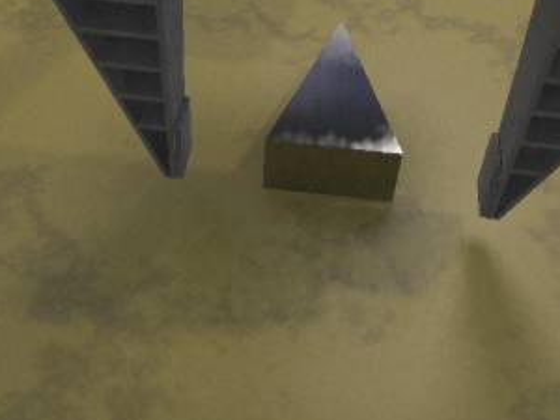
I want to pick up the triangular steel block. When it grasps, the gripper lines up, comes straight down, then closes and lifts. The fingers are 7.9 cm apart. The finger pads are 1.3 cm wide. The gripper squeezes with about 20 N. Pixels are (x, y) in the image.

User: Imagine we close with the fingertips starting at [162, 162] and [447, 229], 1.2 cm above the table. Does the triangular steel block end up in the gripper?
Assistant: No.
